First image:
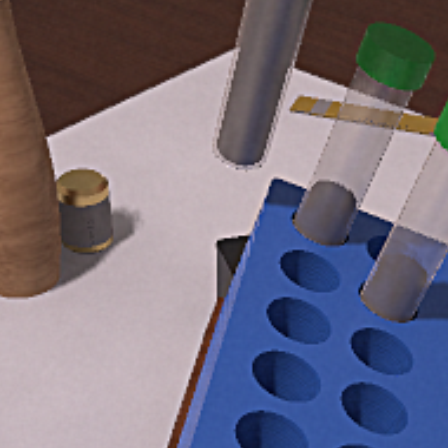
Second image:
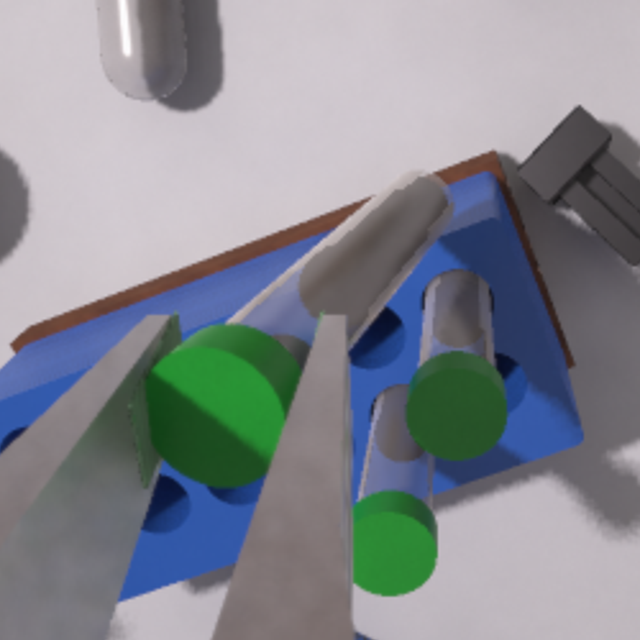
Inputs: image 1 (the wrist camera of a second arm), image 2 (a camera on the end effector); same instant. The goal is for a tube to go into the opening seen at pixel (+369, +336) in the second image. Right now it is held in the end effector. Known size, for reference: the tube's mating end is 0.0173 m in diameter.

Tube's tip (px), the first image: (239, 152)
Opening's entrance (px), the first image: (310, 271)
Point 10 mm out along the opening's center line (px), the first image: (322, 245)
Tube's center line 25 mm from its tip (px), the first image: (256, 87)
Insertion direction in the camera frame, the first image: [-0.35, 0.69, 0.63]
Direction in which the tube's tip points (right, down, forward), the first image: [-0.26, 0.59, 0.77]
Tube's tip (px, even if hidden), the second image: (420, 203)
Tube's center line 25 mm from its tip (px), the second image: (393, 231)
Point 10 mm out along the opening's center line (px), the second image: (366, 350)
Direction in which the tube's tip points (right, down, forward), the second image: [0.20, -0.29, 0.94]
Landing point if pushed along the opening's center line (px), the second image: (422, 191)
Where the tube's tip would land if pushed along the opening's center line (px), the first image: (227, 185)
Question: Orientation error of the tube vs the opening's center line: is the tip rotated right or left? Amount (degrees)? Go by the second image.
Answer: 11° right
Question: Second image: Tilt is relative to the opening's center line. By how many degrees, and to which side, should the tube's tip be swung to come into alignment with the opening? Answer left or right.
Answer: 11 degrees, left
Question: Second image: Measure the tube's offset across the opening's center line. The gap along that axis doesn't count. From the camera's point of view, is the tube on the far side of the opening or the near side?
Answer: The near side
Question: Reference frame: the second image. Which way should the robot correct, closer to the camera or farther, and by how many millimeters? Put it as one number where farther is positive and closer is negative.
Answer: +42 mm
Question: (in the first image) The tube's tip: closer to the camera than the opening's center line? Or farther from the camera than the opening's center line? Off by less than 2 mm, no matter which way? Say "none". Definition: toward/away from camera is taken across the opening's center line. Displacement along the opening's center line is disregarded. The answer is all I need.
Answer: Farther
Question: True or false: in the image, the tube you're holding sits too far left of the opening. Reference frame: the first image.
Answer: True
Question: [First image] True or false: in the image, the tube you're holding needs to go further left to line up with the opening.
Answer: False
